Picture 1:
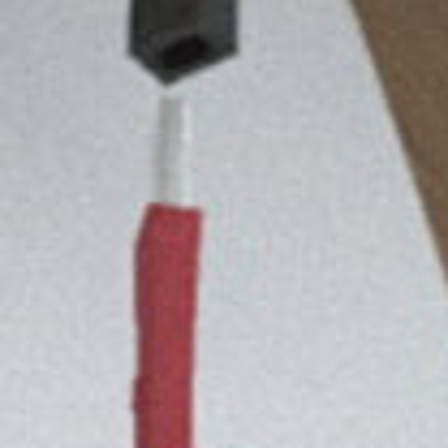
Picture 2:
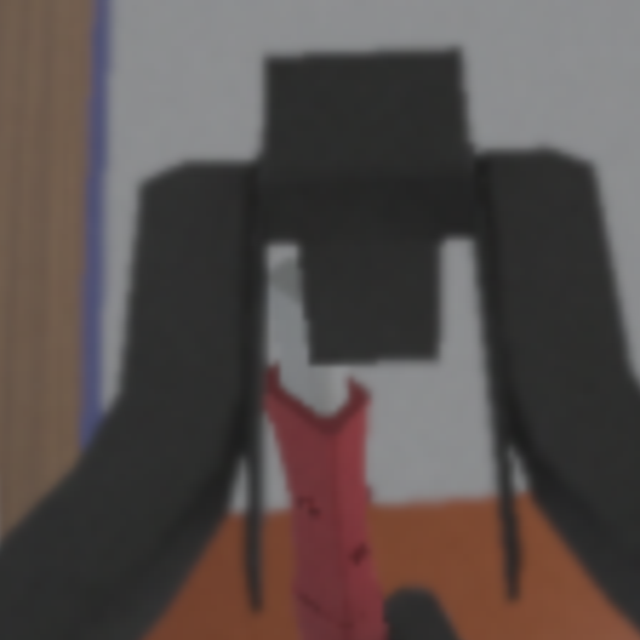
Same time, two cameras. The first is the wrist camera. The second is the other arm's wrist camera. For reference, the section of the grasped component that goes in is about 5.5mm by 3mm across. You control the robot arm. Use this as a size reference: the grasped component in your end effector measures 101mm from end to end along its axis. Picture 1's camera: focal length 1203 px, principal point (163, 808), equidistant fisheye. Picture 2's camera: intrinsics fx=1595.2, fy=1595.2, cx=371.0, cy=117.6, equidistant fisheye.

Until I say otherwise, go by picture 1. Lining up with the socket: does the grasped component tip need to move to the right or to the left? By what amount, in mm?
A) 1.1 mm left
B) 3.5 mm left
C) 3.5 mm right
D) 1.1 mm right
D
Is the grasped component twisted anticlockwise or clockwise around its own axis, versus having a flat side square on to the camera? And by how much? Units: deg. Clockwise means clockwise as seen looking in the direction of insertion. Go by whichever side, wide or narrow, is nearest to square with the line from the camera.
Unclear from this view: somewhere between 19° clockwise and 9° anticlockwise. A closer look or another angle would help.
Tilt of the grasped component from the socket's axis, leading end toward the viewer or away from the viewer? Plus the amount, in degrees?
0°
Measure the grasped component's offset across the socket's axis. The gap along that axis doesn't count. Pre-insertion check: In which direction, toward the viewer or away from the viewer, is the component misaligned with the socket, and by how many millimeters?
Away from the viewer, 7.0 mm
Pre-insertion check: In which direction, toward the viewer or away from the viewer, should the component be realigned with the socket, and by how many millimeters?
Toward the viewer, 7.0 mm
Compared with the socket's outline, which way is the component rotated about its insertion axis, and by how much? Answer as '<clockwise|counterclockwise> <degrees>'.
counterclockwise 41
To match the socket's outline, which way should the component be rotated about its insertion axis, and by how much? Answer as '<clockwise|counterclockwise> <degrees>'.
clockwise 41
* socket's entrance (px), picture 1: (182, 53)
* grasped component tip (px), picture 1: (170, 112)
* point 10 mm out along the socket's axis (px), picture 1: (181, 123)
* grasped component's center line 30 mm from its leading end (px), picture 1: (164, 350)
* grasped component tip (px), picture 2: (303, 284)
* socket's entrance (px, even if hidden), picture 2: (373, 323)
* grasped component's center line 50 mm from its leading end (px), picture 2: (332, 549)
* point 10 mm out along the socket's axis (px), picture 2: (376, 391)
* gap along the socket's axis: 2.2 mm
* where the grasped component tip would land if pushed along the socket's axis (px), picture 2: (301, 268)
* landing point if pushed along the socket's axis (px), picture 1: (170, 97)
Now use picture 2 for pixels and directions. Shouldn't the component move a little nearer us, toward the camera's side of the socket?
Yes
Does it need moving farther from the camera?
No.
